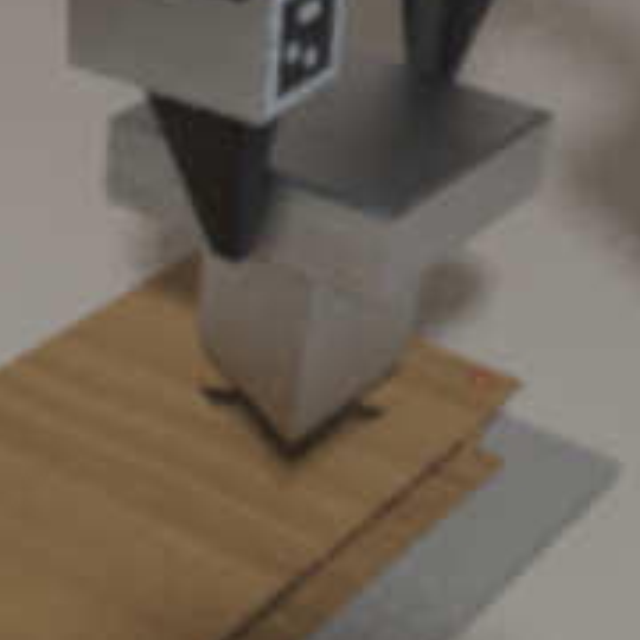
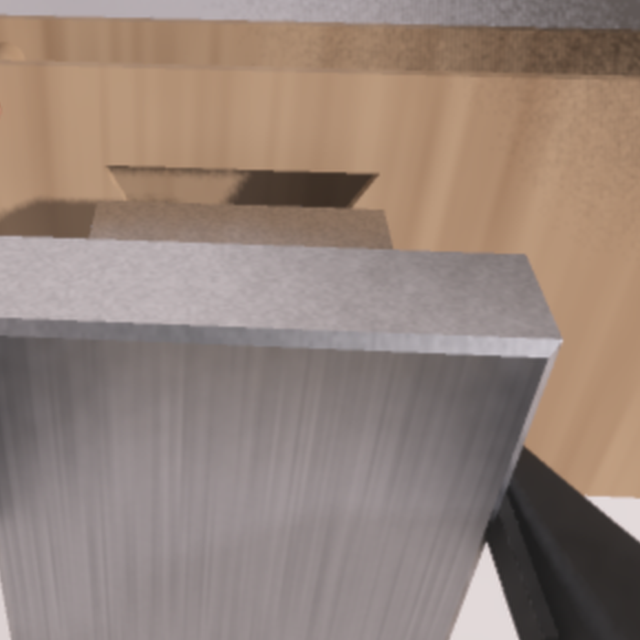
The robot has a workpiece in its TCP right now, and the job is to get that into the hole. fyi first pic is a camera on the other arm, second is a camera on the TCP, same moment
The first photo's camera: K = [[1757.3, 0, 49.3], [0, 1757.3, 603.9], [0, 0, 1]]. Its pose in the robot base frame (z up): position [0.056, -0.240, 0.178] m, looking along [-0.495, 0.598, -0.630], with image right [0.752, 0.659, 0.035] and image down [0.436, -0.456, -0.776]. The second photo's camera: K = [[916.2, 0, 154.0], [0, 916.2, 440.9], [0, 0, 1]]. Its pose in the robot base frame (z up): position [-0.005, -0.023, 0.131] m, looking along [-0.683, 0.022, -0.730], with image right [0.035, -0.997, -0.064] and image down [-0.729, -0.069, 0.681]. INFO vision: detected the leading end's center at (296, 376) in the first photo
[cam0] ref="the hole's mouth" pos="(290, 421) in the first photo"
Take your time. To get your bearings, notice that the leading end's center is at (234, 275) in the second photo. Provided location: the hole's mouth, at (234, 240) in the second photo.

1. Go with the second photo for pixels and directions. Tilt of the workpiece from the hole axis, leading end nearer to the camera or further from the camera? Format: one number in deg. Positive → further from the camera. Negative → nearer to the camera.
0
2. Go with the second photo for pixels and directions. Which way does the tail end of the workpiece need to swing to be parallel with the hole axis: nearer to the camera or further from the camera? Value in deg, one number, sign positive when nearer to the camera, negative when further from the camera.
0
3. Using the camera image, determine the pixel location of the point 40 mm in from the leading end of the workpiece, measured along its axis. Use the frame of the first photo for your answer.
(330, 140)
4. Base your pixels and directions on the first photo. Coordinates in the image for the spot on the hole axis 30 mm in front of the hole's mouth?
(314, 255)
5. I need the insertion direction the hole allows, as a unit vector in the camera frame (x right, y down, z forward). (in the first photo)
[-0.03, 0.78, 0.63]
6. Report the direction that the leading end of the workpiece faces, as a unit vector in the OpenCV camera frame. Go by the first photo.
[-0.04, 0.78, 0.63]
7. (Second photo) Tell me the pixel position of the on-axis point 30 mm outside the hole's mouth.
(235, 380)
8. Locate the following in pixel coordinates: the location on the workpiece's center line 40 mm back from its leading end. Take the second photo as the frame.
(234, 502)
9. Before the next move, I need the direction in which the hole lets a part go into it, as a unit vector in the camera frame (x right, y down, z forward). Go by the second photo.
[0.06, -0.68, 0.73]
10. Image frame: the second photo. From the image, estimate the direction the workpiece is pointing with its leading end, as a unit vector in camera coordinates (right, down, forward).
[0.07, -0.68, 0.73]
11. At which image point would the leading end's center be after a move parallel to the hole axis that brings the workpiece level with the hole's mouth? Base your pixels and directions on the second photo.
(234, 240)
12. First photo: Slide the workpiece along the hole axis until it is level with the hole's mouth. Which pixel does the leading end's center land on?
(290, 421)
